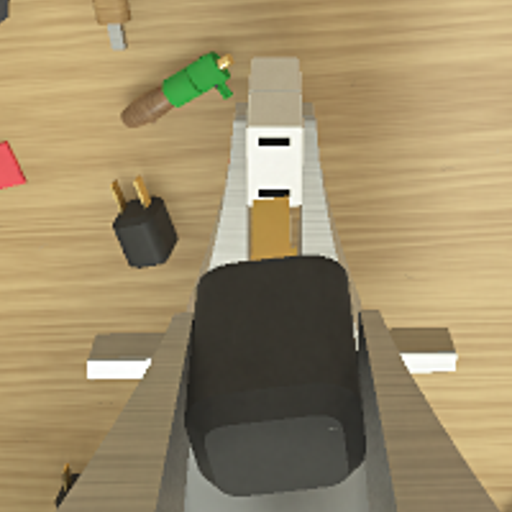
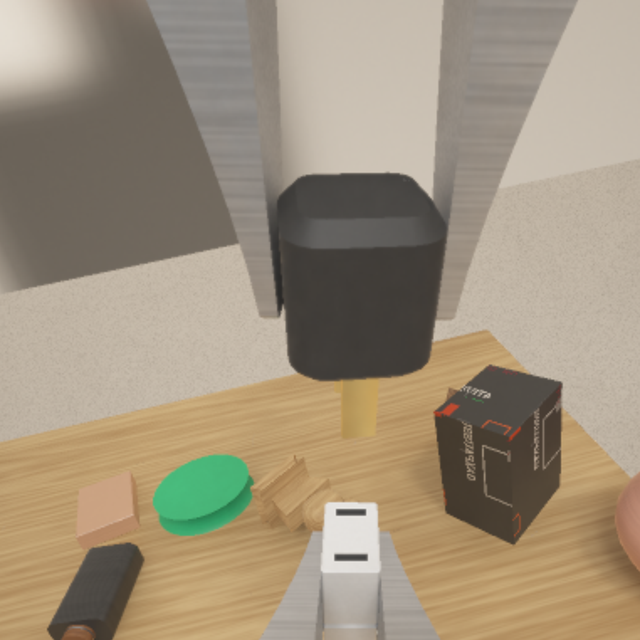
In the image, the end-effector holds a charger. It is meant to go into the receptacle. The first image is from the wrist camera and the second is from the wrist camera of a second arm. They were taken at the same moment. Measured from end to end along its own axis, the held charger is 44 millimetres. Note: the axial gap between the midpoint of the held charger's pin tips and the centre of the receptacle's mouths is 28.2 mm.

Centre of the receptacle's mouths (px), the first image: [274, 167]
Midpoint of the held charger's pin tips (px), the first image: [275, 225]
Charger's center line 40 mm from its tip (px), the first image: [278, 431]
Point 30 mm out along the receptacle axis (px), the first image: [273, 254]
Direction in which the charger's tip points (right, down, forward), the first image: [-0.07, -0.54, 0.84]
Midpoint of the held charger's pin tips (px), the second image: [353, 412]
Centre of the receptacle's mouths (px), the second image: [351, 533]
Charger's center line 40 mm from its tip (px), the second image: [359, 219]
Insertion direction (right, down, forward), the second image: [-0.02, 0.86, 0.50]
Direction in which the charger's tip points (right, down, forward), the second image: [-0.03, 0.77, 0.64]
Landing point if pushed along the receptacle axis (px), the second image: [352, 517]
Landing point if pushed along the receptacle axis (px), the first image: [276, 147]

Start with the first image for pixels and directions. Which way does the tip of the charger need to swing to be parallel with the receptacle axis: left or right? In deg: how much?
Right, 0.8°

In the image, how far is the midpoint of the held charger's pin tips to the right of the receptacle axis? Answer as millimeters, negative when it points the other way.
+0.3

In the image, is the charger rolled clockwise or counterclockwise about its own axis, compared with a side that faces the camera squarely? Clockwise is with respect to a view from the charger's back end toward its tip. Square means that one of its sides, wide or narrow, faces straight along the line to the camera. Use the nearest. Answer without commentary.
Counterclockwise

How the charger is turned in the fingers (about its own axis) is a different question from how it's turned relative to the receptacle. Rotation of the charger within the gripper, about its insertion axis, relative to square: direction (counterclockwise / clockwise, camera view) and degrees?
counterclockwise, 7.3°

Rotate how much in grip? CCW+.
-7.3°

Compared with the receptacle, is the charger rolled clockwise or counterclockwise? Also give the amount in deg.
Counterclockwise, 7.4°

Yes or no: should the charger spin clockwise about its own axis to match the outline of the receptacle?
Yes

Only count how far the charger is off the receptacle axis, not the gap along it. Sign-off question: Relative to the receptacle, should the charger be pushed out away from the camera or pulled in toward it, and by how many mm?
Out away from the camera, 4.9 mm

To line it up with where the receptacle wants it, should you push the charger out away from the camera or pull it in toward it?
Push out

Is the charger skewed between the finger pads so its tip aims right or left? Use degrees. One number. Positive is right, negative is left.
-0.8

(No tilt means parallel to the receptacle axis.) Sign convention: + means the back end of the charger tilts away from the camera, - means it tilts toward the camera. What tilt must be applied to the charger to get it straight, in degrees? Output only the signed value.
-9.7
